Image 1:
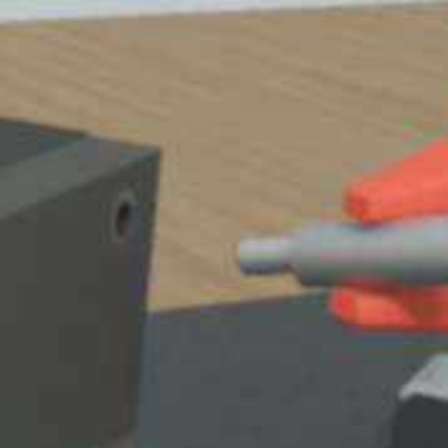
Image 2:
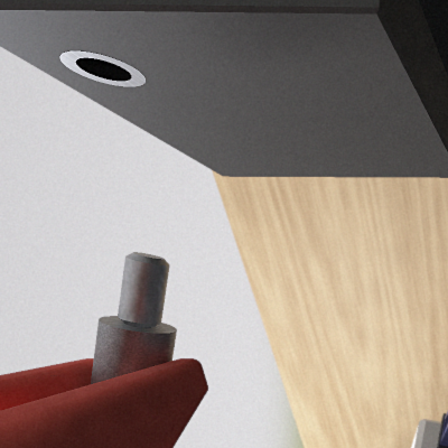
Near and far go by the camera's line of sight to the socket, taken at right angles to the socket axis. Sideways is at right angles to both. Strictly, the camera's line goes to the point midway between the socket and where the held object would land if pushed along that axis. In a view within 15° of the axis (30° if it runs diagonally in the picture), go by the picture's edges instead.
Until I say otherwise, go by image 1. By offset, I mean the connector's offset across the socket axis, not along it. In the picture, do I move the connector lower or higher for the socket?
Move it higher in the picture.
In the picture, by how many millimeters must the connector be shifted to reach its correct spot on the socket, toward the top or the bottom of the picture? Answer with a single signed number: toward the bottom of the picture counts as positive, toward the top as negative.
-2.3 mm
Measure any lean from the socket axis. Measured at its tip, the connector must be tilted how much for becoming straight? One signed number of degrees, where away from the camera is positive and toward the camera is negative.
-14°
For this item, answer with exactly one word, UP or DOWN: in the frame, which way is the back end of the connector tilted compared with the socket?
UP
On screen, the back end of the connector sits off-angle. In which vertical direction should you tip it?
Down
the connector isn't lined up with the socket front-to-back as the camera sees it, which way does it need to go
back, away from the camera
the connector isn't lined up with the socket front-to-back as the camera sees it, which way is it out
forward, toward the camera
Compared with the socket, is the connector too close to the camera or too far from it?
Too close
